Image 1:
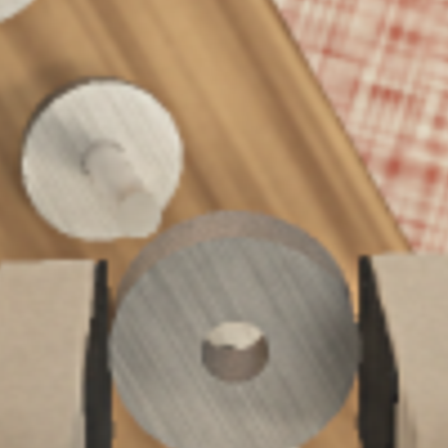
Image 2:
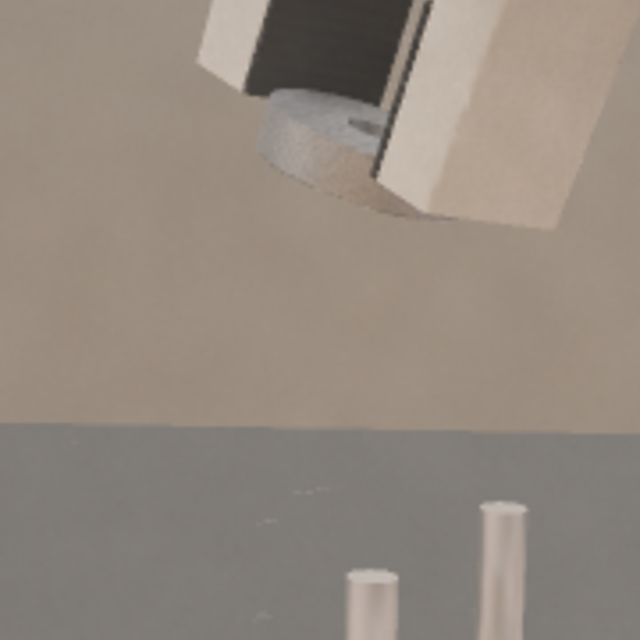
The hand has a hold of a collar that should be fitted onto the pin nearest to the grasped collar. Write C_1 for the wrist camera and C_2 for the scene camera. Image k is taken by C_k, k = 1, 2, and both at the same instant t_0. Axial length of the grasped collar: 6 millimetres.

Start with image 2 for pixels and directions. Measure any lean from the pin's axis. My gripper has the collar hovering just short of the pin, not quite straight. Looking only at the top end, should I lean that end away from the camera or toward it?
Away from the camera.

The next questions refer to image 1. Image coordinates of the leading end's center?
(233, 320)

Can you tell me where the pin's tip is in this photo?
(138, 215)

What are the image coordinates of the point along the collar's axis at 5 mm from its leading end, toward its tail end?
(234, 346)

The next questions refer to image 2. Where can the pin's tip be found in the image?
(372, 576)

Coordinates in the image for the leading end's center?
(360, 179)

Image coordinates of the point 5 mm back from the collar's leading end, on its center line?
(373, 139)

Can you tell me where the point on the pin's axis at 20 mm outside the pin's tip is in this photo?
(376, 415)

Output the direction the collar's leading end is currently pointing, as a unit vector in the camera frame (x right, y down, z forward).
[-0.36, 0.88, 0.30]

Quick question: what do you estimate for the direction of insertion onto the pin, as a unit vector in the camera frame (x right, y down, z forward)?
[-0.09, 0.95, 0.30]

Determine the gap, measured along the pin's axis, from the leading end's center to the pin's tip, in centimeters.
4.8

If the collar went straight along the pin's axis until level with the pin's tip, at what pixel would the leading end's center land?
(350, 577)

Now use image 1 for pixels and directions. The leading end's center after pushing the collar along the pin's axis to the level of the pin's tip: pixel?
(145, 196)
